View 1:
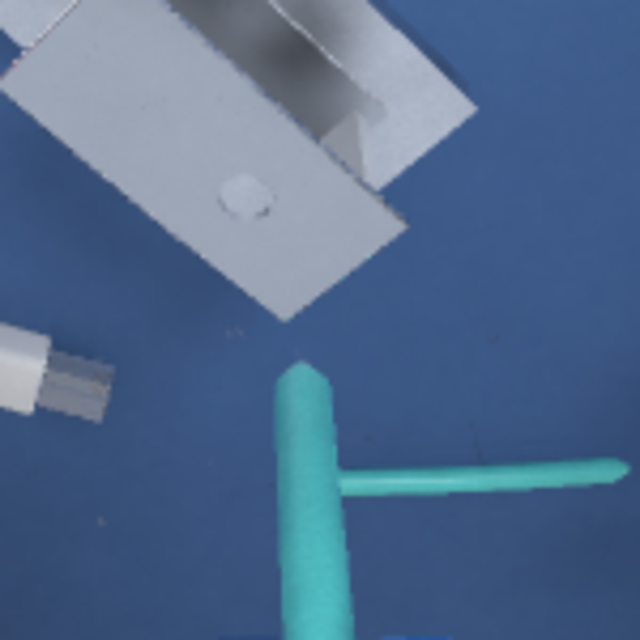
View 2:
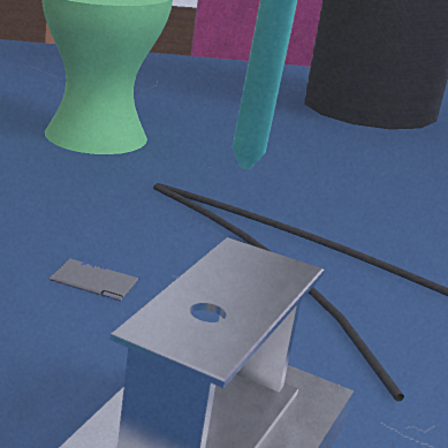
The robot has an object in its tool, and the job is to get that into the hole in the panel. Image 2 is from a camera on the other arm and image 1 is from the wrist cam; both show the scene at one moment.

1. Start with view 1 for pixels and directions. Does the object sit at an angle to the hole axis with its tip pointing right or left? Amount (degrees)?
1 degree left
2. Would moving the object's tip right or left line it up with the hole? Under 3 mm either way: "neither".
left
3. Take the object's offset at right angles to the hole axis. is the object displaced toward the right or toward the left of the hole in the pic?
toward the right
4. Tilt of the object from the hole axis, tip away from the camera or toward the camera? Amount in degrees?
1 degree away
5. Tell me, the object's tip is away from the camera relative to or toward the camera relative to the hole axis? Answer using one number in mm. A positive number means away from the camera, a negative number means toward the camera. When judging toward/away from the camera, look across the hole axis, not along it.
0.0
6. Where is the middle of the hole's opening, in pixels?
(246, 198)
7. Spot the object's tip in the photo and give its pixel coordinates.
(300, 369)
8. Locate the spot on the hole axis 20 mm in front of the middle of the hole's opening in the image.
(243, 278)
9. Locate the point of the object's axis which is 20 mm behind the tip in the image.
(308, 489)
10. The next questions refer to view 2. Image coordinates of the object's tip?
(245, 167)
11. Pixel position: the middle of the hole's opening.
(207, 312)
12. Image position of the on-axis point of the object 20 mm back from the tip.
(264, 70)
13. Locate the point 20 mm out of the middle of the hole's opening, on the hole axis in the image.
(219, 233)
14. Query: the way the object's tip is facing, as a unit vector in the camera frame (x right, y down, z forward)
[-0.07, 0.90, 0.44]
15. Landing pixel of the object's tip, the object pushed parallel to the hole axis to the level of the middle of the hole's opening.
(218, 330)
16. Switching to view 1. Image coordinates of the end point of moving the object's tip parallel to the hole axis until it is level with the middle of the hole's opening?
(295, 199)
